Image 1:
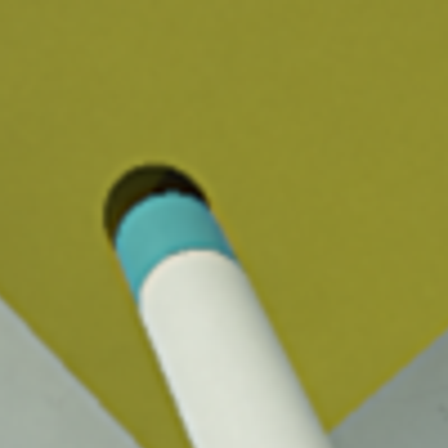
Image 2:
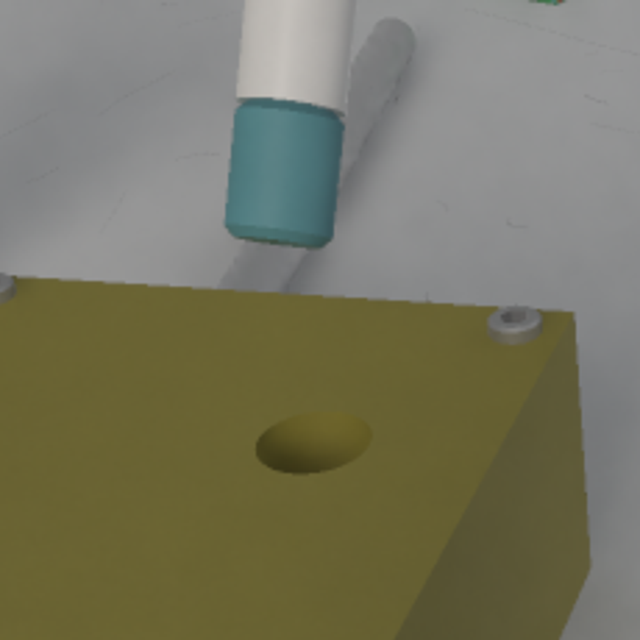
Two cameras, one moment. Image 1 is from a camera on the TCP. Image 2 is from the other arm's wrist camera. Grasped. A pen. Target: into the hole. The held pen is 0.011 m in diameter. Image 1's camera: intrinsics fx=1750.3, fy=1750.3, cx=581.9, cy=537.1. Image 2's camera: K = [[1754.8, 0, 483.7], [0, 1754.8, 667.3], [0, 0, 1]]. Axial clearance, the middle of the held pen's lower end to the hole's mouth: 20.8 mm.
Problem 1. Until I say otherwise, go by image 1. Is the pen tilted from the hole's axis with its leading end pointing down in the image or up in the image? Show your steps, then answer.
Leading end at [167, 238]
30 mm back along its center line: [235, 388]
If it were straight, that would be at [119, 251]
The difference has a component of 141.7 px down in the image
At about 11.07 px/mm, that's 141.7 / 11.07 = 12.8 mm
Its tail end leans asin(12.8 / 30) = 25° that way, so its leading end points up in the image
Answer: Up

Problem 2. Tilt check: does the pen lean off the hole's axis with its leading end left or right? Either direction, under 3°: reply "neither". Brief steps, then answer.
Leading end at [167, 238]
30 mm back along its center line: [235, 388]
If it were straight, that would be at [119, 251]
The difference has a component of 103.0 px right
At about 11.18 px/mm, that's 103.0 / 11.18 = 9.2 mm
Its tail end leans asin(9.2 / 30) = 18° that way, so its leading end points left
Answer: Left

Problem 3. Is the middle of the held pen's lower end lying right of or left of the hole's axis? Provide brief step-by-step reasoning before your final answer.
Leading end at [167, 238], hole at [157, 218]
Gap along the axis ≈ 20.8 mm
Pushed straight in, it lands at [193, 231]
Its miss has a component of 35.2 px right
Scale that way ≈ 8.7 px/mm
Offset = 35.2 / 8.7 = 4.0 mm
Answer: Right

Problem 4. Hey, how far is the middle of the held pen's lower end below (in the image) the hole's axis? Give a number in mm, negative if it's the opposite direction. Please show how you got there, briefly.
Leading end at [167, 238], hole at [157, 218]
Gap along the axis ≈ 20.8 mm
Pushed straight in, it lands at [193, 231]
Its miss has a component of 13.8 px down in the image
Scale that way ≈ 8.71 px/mm
Offset = 13.8 / 8.71 = 1.6 mm
Answer: 1.6

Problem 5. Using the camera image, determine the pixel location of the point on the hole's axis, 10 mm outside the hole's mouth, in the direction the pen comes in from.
[144, 220]

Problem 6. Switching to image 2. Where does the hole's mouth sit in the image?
[313, 441]

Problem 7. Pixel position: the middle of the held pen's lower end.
[277, 242]

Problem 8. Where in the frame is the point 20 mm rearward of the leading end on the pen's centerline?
[298, 36]

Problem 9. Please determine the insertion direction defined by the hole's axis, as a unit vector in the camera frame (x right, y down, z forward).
[0.09, 0.78, 0.62]

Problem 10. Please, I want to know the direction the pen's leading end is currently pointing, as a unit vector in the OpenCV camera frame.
[-0.12, 0.98, 0.16]

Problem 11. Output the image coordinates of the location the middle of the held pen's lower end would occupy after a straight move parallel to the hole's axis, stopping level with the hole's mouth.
[309, 421]

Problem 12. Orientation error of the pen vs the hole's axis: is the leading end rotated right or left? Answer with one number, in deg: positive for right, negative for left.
-16

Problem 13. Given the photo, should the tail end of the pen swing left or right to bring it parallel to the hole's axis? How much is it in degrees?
Left, 16°

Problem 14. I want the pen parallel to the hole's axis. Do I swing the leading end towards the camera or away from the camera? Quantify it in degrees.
Away, 28°

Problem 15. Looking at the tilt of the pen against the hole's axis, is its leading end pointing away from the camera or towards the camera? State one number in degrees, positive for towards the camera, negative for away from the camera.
28
